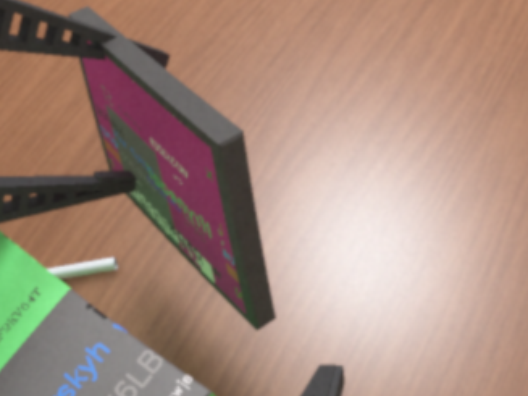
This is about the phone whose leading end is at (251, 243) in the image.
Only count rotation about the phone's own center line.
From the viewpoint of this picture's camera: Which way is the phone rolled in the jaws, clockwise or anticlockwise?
anticlockwise

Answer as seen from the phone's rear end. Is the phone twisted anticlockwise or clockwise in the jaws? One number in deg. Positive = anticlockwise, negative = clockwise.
-31

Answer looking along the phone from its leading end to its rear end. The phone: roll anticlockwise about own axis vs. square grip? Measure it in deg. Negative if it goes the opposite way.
31
